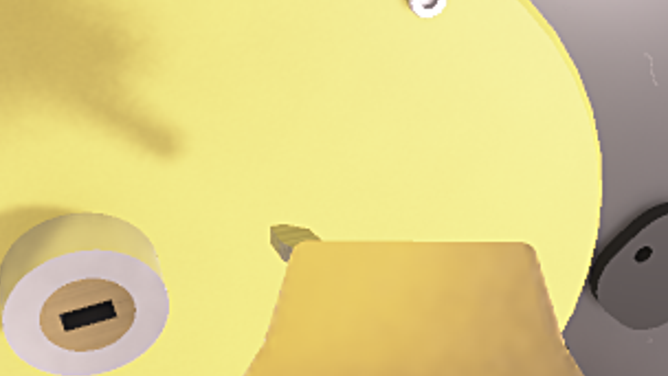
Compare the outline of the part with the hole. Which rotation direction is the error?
Clockwise

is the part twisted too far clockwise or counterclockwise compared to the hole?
clockwise

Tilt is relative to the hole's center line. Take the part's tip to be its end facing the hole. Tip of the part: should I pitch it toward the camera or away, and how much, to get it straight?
Toward, 12°

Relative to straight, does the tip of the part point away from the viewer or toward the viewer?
away

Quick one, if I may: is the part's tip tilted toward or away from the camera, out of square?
Away

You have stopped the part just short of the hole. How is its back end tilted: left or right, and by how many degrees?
Right, 10°

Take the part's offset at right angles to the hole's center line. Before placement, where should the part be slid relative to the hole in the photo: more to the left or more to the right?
It should be slid more to the left.

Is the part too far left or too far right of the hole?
right

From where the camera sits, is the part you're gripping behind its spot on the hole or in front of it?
In front
